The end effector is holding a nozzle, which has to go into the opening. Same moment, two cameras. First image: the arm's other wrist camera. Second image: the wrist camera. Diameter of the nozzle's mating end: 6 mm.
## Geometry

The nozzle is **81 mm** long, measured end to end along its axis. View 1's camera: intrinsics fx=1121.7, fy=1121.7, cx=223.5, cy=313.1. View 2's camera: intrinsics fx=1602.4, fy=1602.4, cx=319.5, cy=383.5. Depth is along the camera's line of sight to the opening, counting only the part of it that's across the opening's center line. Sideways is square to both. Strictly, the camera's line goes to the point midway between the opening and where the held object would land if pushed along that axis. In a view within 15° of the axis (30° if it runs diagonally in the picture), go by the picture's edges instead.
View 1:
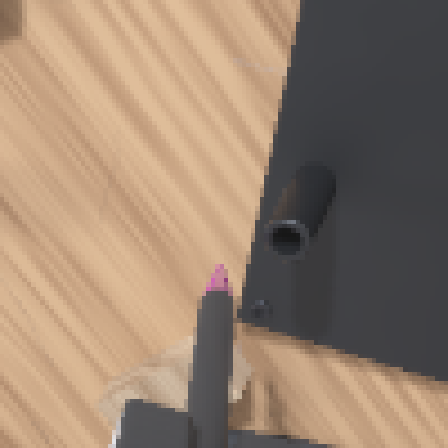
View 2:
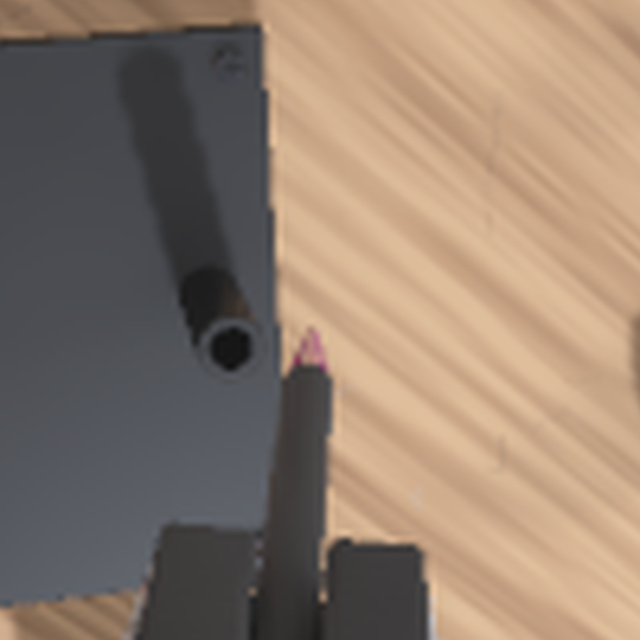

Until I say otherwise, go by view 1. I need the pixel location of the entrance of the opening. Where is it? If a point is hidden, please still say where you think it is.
(286, 241)
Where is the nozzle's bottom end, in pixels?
(220, 266)
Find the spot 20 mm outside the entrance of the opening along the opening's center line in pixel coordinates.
(261, 292)
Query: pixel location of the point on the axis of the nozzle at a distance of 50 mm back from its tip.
(208, 403)
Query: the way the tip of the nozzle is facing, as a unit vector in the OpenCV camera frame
[0.04, -0.46, 0.89]
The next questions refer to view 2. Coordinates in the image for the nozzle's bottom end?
(312, 329)
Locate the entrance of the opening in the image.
(231, 349)
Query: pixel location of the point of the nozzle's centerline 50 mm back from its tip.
(294, 528)
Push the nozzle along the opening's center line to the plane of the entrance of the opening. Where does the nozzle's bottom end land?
(302, 312)
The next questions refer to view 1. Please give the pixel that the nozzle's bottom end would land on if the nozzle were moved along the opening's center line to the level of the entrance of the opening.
(232, 246)
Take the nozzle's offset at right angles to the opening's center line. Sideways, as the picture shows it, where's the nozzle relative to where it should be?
Too far left
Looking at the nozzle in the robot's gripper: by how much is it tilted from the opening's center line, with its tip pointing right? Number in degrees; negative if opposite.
-11
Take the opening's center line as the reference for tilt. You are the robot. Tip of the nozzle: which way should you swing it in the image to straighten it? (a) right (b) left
a
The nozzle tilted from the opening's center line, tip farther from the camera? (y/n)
yes
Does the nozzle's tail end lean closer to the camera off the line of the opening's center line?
yes
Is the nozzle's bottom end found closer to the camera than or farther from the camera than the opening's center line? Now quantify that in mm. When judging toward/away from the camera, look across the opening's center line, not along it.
farther, 6.8 mm
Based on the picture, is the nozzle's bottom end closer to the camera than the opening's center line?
no
